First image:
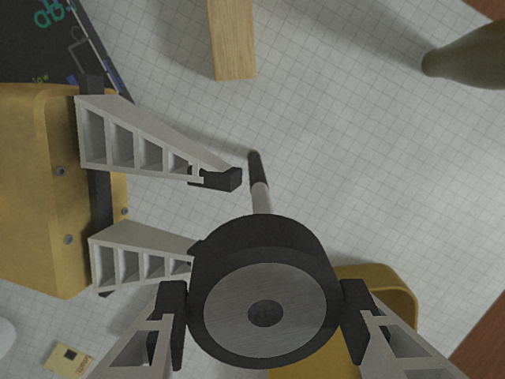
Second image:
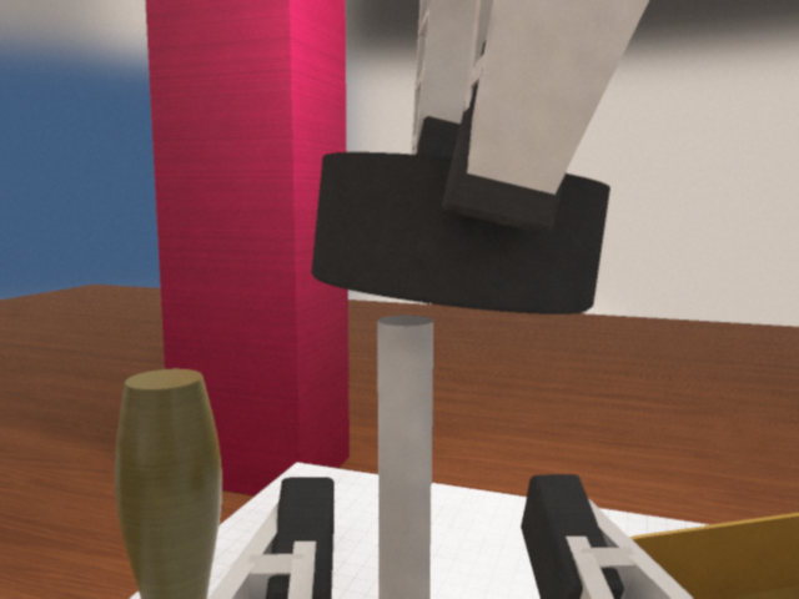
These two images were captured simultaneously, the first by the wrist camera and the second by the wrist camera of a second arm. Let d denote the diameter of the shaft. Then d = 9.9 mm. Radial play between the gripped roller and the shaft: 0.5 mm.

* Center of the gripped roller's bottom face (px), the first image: (259, 271)
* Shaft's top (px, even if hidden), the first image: (269, 246)
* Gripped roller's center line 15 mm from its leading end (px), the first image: (263, 301)
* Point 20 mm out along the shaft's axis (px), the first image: (274, 276)
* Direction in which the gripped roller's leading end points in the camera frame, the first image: [-0.06, -0.39, 0.92]
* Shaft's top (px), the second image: (405, 320)
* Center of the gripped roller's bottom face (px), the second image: (449, 291)
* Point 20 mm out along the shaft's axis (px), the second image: (406, 207)
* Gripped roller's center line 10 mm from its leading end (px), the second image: (456, 233)
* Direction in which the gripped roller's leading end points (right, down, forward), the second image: [-0.11, 0.99, 0.10]
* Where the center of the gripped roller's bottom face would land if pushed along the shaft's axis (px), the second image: (449, 323)
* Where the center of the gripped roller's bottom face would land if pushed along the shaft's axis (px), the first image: (259, 263)
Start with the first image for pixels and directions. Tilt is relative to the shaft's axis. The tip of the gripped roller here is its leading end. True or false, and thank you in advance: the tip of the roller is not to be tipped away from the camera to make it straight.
False
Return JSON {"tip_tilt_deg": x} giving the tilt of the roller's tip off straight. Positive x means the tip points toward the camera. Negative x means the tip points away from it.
{"tip_tilt_deg": 7}
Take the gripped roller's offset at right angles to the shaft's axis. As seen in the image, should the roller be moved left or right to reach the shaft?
Right
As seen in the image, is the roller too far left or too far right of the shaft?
Too far left
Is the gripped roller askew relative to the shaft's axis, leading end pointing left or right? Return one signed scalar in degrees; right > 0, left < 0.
-1
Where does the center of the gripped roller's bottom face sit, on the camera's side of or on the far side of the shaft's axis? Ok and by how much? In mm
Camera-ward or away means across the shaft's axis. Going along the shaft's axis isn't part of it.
Far side, 7 mm
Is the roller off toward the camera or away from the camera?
away from the camera
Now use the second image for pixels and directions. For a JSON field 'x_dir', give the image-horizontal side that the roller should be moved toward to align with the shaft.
left
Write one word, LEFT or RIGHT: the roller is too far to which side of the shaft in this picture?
RIGHT
